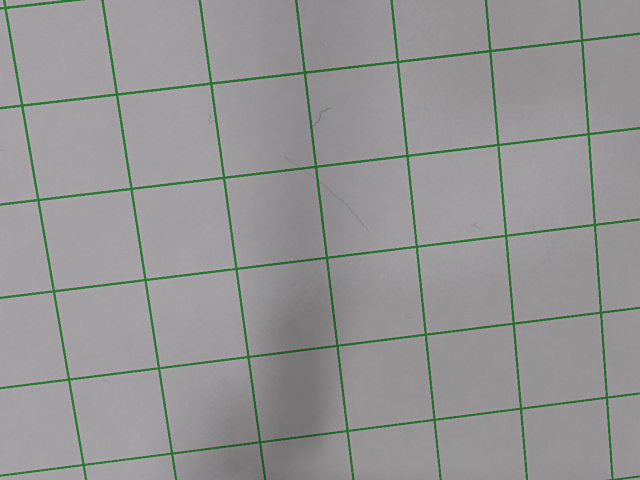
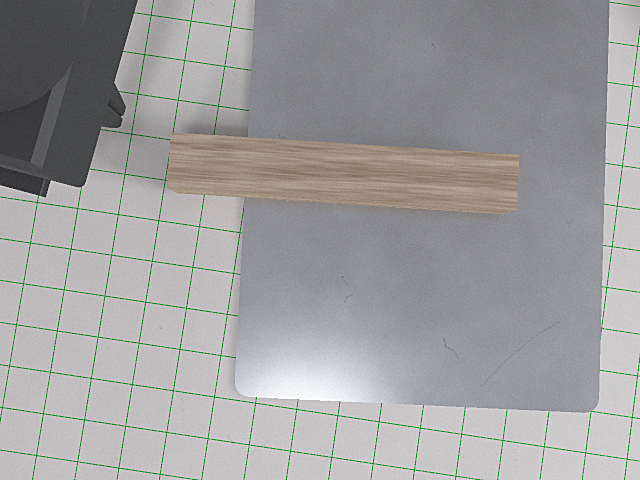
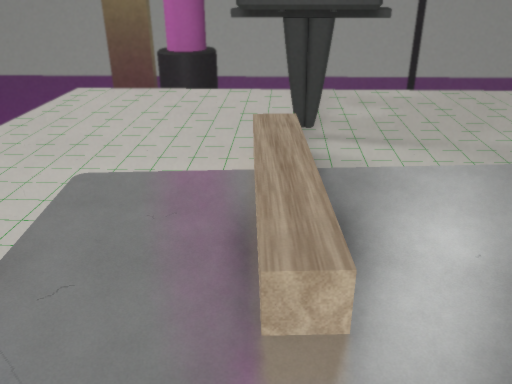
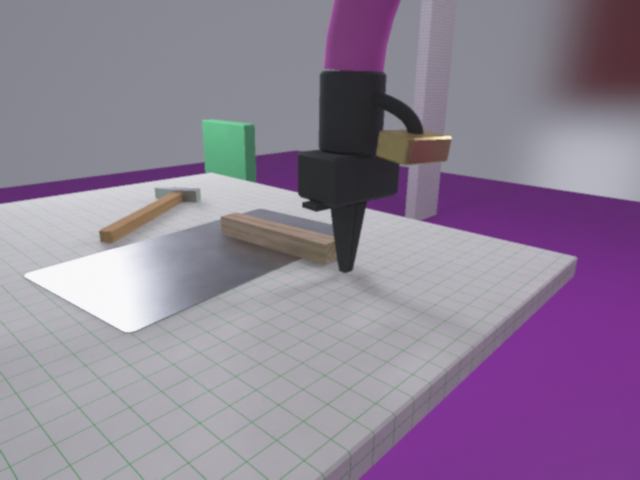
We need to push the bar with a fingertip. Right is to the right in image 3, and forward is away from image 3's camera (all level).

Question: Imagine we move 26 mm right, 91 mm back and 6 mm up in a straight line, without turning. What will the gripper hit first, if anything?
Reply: Nothing
